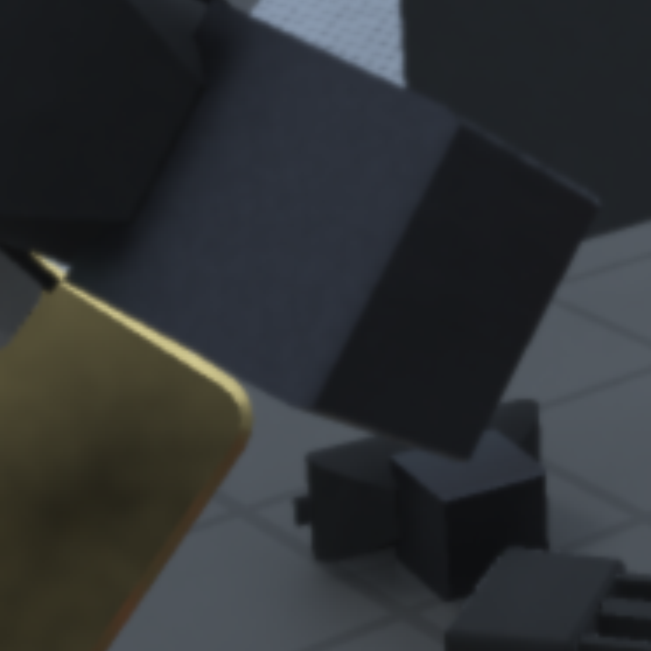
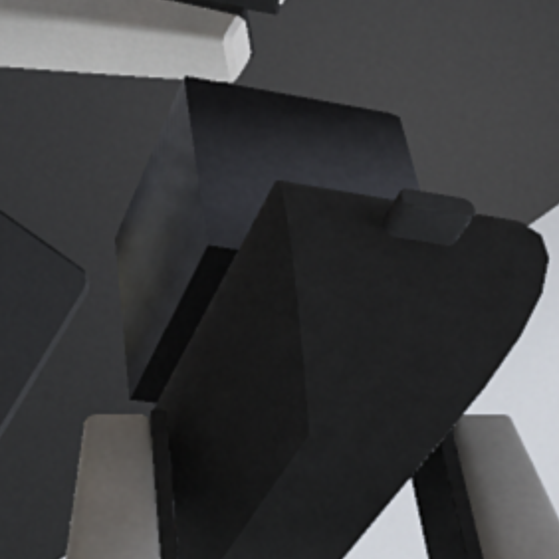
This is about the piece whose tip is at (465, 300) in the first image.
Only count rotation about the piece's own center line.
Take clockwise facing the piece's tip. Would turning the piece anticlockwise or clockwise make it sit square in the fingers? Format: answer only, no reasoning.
clockwise
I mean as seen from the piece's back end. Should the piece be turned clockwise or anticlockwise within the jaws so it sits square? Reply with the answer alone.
anticlockwise
